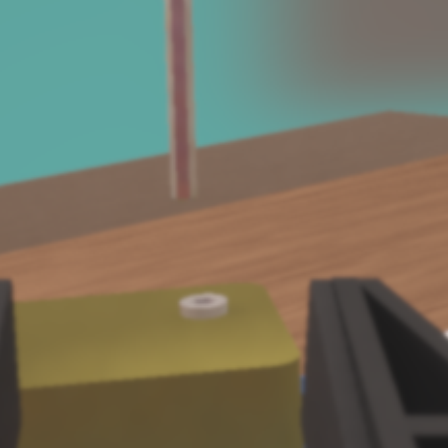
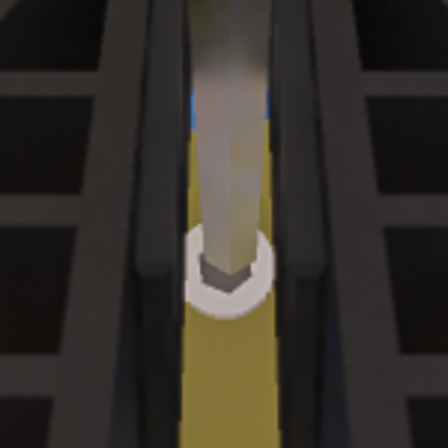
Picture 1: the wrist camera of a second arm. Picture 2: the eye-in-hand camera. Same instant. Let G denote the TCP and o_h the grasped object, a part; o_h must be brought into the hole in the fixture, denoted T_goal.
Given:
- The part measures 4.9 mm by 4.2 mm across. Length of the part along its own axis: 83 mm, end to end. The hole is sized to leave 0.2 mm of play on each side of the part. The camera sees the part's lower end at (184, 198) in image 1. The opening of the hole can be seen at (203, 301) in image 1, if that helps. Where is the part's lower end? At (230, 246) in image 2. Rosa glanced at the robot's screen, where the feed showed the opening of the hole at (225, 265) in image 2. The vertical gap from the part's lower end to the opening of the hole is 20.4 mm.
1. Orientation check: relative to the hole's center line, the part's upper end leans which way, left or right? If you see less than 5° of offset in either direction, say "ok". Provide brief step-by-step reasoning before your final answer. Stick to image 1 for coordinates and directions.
Tip at (184, 198)
30 mm back along its center line: (179, 35)
If it were straight, that would be at (173, 36)
The difference has a component of 6.3 px right
At about 5.51 px/mm, that's 6.3 / 5.51 = 1.1 mm
Its upper end leans asin(1.1 / 30) = 2° that way, so its tip points left
Answer: ok

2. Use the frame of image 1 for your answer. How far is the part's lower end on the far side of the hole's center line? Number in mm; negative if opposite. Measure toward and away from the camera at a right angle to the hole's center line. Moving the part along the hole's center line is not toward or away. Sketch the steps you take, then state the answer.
Tip at (184, 198), hole at (203, 301)
Gap along the axis ≈ 20.4 mm
Pushed straight in, it lands at (191, 302)
Its miss has a component of 0.4 px closer to the camera
Scale that way ≈ 1.43 px/mm
Offset = 0.4 / 1.43 = 0.3 mm
Answer: -0.3

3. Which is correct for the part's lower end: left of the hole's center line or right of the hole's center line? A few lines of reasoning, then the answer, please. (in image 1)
Tip at (184, 198), hole at (203, 301)
Gap along the axis ≈ 20.4 mm
Pushed straight in, it lands at (191, 302)
Its miss has a component of 12.1 px left
Scale that way ≈ 5.17 px/mm
Offset = 12.1 / 5.17 = 2.3 mm
Answer: left

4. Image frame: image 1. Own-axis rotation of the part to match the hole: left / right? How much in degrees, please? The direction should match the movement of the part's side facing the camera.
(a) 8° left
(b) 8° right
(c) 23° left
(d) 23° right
b
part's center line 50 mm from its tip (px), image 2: (229, 29)
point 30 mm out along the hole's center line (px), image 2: (224, 191)
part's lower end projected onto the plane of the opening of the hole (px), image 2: (230, 290)
